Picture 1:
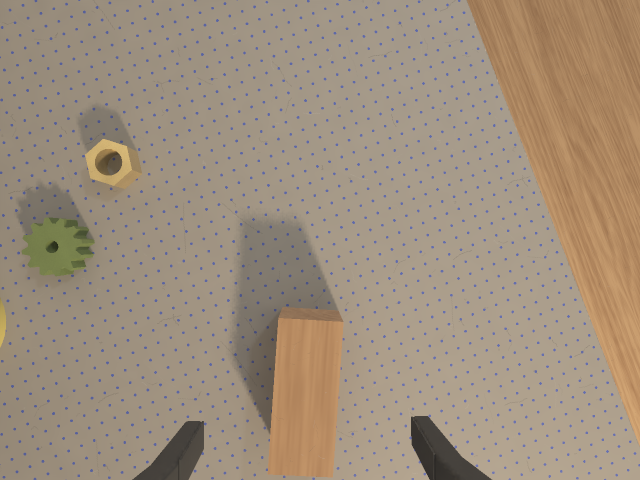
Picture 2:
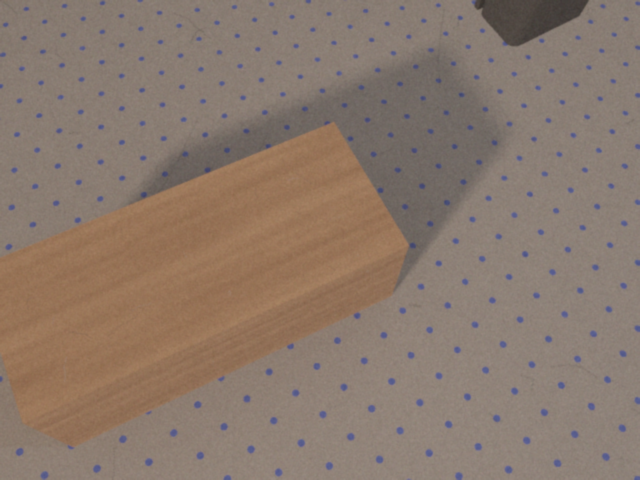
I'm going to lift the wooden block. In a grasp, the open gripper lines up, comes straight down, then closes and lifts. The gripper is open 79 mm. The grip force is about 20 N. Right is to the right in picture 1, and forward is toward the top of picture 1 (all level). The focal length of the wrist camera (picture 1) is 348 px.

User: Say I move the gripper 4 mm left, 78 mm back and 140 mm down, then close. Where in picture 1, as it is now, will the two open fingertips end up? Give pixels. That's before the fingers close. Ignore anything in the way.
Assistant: (252, 435) and (353, 432)

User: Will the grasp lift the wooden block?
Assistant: Yes.
